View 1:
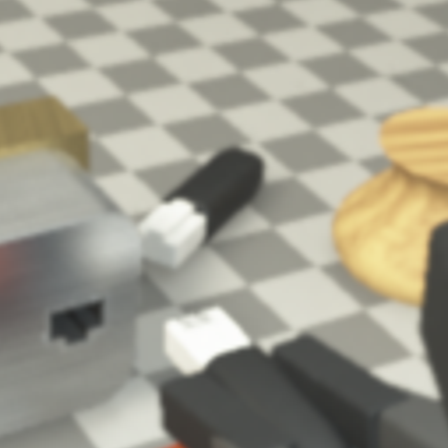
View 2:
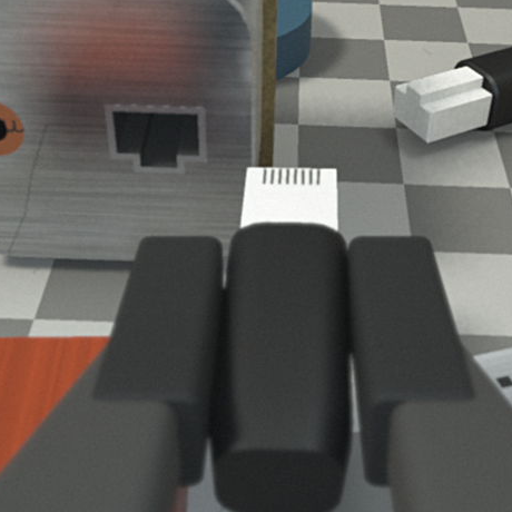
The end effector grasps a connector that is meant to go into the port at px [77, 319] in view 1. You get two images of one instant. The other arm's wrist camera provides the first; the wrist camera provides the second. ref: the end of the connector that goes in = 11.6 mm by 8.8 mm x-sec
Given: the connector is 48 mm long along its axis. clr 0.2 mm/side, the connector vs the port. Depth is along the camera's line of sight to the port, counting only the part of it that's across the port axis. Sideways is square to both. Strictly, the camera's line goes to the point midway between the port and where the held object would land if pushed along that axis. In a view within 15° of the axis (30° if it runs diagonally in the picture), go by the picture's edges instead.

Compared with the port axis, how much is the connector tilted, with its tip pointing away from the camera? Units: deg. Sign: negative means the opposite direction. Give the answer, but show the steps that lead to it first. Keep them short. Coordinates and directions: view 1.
If it were straight, the connector would be seen about 47° from end-on
It's seen about 47° from end-on
Its rear end leans 47 - 47 = 0°
=> 0
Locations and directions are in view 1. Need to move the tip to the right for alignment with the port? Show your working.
Tip at (190, 329), port at (77, 319)
Gap along the axis ≈ 11.1 mm
Pushed straight in, it lands at (163, 299)
Its miss has a component of 77.4 px to the right
Scale that way ≈ 5.02 px/mm
Offset = 77.4 / 5.02 = 15.4 mm
=> No
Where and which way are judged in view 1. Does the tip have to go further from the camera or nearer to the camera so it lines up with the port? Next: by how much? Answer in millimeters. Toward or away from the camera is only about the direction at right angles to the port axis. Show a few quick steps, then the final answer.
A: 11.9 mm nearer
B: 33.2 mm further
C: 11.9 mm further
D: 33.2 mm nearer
View 1: tip at (190, 329), port at (77, 319)
View 2: tip at (291, 188), port at (156, 133)
Let g be the gap along the axis, d the offset away from view 1's camera, and s the offset to the right in view 1
s ≈ 15.4 mm
In view 1 it looks 15.9 mm out along the axis: 0.7 g + 0.72 d - 0.03 s = 15.9
In view 2 it looks 19.0 mm across the axis (right is positive): 0.77 d + 0.64 s = 19.0
Solving: g = 11.2 mm, d = 11.9 mm
=> A
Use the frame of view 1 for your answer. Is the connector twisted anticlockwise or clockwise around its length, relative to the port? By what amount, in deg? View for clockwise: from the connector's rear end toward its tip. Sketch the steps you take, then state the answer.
Across its tip, its midline runs from (165, 336) to (216, 321)
Matched to the port, that would run from (165, 336) to (216, 322)
So it's rolled about 2° anticlockwise
=> 2° anticlockwise
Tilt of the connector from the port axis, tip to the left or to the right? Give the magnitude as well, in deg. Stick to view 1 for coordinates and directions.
1° right
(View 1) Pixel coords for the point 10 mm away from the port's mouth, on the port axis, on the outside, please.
(100, 347)
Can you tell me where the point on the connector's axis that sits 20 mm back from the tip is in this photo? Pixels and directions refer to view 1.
(243, 386)
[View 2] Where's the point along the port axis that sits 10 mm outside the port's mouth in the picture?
(147, 173)
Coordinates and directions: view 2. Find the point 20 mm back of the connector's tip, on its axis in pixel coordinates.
(287, 286)
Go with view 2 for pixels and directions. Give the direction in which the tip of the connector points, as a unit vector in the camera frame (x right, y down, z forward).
[0.03, -0.64, 0.76]
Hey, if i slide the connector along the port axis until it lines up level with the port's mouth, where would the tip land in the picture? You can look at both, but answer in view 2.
(292, 143)
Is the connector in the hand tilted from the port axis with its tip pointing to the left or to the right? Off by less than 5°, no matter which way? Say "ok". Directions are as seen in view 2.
ok
